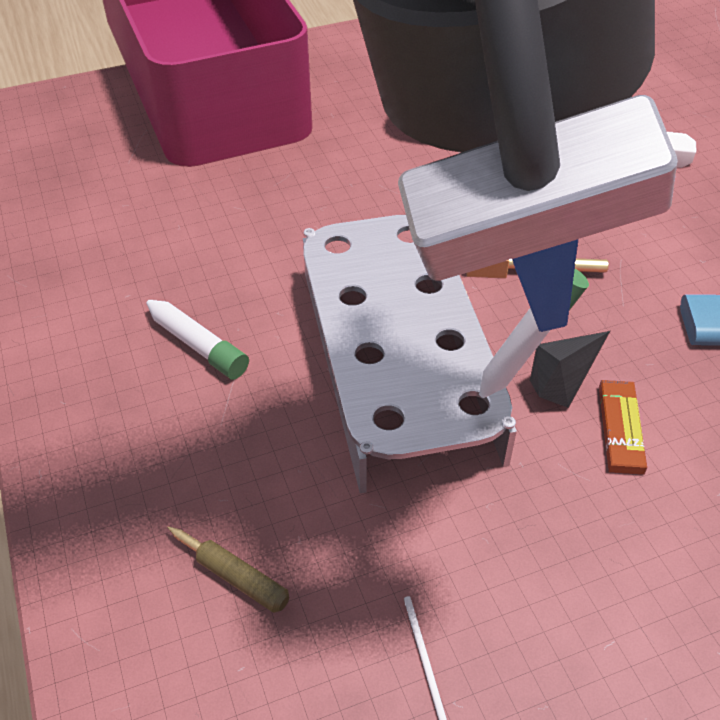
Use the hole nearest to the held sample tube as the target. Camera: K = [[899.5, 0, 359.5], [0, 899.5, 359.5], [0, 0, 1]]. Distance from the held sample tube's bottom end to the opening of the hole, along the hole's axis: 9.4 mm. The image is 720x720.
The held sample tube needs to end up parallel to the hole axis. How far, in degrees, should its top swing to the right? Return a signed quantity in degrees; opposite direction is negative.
-24
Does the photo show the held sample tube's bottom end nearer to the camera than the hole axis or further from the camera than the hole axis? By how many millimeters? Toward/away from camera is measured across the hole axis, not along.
nearer, 3.4 mm
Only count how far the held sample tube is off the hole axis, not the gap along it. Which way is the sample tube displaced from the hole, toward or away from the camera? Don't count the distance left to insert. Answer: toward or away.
toward
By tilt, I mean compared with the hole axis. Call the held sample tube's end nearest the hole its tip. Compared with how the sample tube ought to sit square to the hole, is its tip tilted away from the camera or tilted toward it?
Toward it
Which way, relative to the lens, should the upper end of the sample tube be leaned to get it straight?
Toward the lens
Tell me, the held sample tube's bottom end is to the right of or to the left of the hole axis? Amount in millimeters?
right, 3.0 mm
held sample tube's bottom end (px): x=482, y=395
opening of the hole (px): x=474, y=402
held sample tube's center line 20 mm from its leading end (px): x=507, y=362
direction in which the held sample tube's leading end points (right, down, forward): [-0.44, 0.70, 0.56]
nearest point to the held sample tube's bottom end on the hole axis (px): x=475, y=388
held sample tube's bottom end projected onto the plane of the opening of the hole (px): x=480, y=409
